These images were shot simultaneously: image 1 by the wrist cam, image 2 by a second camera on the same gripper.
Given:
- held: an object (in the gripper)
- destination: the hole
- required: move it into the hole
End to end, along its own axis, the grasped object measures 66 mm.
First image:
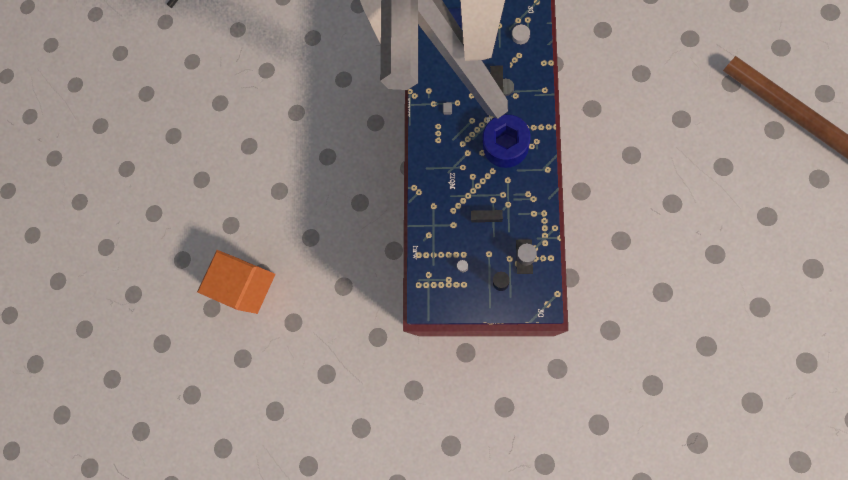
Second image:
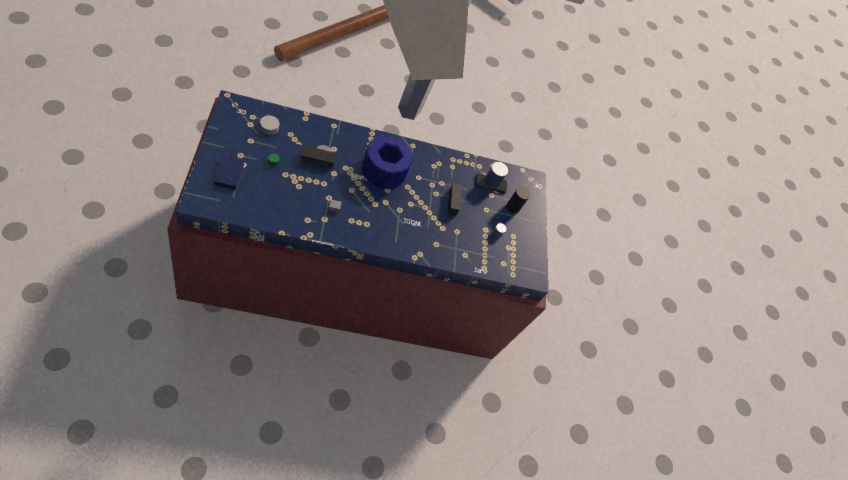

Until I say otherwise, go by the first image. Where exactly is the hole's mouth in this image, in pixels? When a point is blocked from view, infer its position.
[506, 136]
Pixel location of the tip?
[497, 107]
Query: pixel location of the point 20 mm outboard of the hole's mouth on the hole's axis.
[507, 110]
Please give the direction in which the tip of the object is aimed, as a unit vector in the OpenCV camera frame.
[0.39, 0.20, 0.90]
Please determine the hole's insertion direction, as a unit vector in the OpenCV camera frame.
[0.11, 0.19, 0.98]
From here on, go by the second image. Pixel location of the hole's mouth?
[390, 153]
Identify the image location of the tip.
[409, 110]
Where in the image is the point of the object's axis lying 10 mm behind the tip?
[416, 93]
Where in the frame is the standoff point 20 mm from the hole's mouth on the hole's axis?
[406, 109]
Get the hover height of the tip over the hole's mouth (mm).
23.0
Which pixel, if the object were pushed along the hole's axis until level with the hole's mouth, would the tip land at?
[390, 160]
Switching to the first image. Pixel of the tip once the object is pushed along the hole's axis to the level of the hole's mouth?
[497, 137]
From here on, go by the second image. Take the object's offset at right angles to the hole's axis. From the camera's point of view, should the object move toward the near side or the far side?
Toward the far side.
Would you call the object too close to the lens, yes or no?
Yes
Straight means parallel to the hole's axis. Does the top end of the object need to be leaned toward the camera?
No
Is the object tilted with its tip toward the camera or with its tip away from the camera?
It's tilted 17° with its tip away from the camera.
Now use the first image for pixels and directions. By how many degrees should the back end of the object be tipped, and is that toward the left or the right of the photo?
17°, toward the right.
